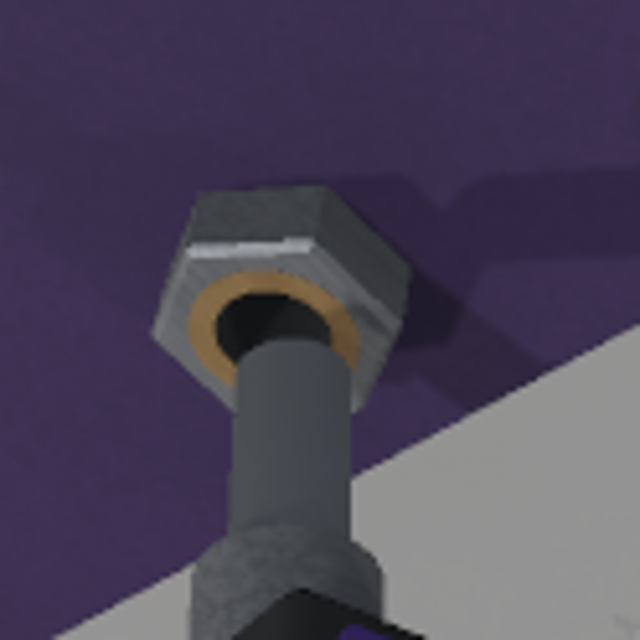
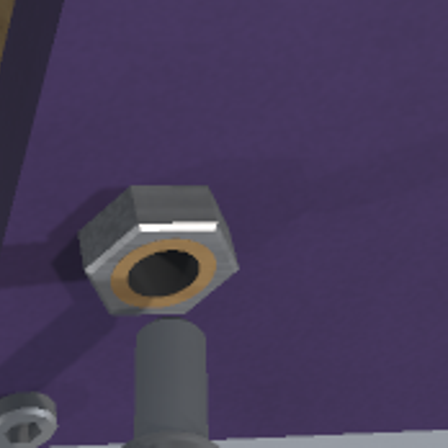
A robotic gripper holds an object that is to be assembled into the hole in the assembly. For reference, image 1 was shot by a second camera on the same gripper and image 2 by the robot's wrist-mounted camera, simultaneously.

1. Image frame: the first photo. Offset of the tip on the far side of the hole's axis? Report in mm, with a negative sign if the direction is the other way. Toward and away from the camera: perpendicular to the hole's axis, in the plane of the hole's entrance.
-2.4
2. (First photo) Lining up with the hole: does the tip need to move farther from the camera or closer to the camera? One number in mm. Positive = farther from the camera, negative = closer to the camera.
+2.4
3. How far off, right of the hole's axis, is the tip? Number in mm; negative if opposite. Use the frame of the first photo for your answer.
+1.2
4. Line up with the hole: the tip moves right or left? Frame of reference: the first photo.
left
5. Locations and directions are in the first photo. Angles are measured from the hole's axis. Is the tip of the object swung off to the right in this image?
No.
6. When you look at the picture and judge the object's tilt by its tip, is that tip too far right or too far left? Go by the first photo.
The tip is too far left.
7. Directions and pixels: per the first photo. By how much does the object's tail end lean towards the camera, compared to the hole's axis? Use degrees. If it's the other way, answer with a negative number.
-6.1
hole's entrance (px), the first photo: x=273, y=336
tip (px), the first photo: x=293, y=360
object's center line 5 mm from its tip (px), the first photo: x=291, y=457
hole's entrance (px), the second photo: x=163, y=273
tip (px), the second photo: x=170, y=331
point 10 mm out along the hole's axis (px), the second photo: x=188, y=389
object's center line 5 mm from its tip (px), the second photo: x=171, y=389
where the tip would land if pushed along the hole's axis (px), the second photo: x=163, y=294
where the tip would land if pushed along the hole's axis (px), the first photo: x=305, y=306
